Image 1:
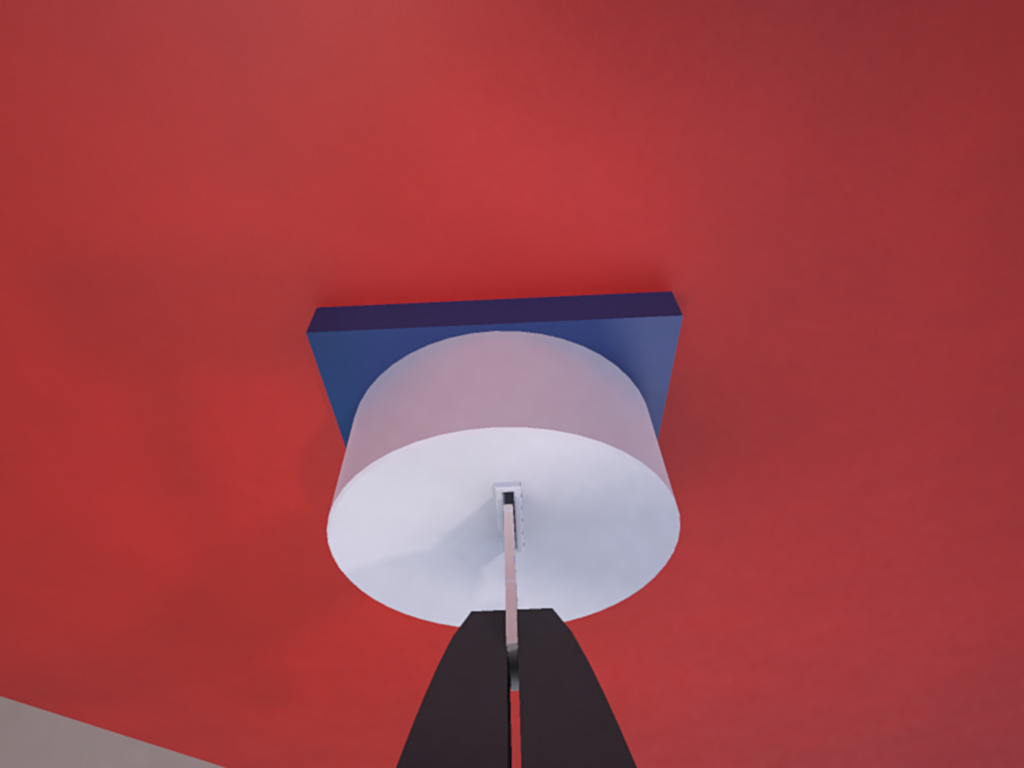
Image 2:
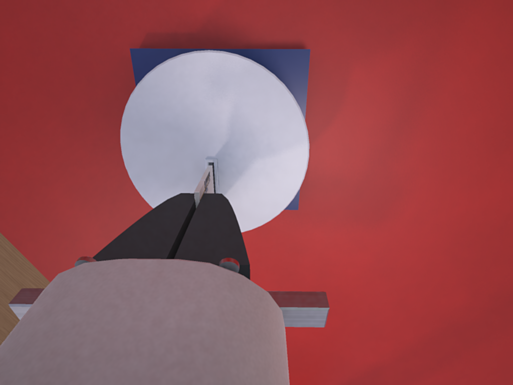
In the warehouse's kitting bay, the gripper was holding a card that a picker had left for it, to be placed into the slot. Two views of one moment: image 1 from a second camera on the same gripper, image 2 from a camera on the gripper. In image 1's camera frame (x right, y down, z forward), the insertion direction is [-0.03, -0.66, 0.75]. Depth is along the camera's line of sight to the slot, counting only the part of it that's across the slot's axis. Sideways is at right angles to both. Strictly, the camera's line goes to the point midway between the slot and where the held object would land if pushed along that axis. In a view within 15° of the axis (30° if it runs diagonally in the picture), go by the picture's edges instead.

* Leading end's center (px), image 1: (510, 533)
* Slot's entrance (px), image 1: (510, 523)
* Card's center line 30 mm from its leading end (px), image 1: (513, 658)
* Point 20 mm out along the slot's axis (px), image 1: (512, 598)
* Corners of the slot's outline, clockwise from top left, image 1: (502, 493), (513, 492), (516, 549), (506, 550)
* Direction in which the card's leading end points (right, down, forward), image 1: [-0.03, -0.66, 0.75]
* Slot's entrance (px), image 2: (212, 185)
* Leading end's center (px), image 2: (211, 187)
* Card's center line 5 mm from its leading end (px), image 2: (210, 191)
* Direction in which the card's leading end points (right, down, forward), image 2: [0.01, -0.41, 0.91]
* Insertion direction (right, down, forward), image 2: [0.01, -0.41, 0.91]
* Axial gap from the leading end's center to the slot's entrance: 0.30 cm
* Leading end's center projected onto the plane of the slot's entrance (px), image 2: (212, 185)
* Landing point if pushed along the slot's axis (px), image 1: (509, 522)
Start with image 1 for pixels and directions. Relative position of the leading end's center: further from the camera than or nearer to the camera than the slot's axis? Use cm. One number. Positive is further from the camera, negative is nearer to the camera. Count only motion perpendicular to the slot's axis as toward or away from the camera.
-0.01
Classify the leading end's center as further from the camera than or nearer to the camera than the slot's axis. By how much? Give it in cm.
Nearer, 0.01 cm
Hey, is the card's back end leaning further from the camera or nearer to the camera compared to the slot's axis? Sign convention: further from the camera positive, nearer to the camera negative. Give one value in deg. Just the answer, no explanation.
0
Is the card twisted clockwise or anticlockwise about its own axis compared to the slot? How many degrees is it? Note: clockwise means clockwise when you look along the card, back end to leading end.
0°
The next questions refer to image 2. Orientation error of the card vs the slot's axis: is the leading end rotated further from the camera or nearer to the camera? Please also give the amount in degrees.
0°
